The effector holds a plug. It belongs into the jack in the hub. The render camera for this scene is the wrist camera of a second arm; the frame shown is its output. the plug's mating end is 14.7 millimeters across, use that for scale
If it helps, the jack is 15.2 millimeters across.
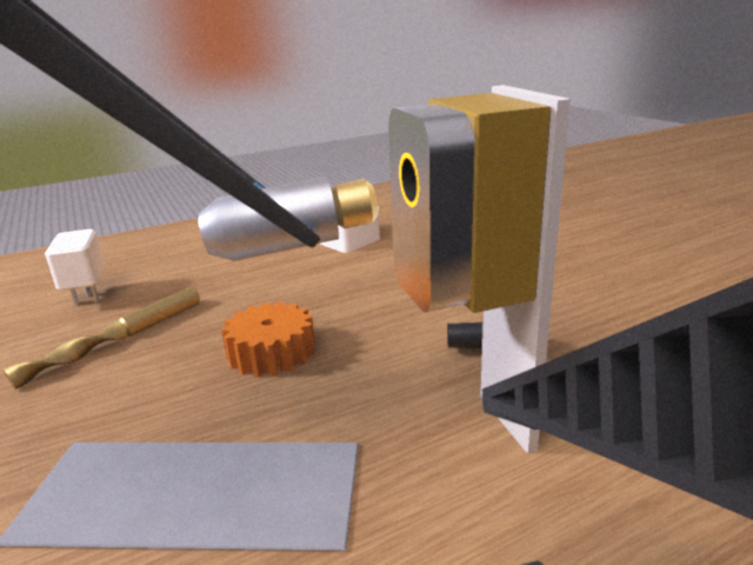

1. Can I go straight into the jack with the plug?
No. Swing the plug's tail end 2.9° toward the top of the picture and 8.9° toward the viewer, pivoting on its leading end. Shift the plug 4.8 mm toward the top of the picture and 3.7 mm away from the viewer. Then push it straight in.
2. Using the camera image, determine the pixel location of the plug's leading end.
(374, 199)
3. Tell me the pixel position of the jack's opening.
(409, 180)
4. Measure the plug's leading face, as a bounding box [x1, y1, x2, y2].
[370, 184, 378, 215]
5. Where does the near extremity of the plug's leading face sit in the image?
(376, 199)
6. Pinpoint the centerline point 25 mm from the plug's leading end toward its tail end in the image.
(299, 214)
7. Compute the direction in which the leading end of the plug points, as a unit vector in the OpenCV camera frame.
[0.97, -0.21, 0.11]
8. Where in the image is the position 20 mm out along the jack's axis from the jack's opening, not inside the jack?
(352, 188)
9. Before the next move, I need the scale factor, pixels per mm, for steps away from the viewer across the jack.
1.0
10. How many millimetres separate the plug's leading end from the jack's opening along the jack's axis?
14.2 mm
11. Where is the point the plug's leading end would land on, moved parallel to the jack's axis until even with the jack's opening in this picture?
(414, 193)
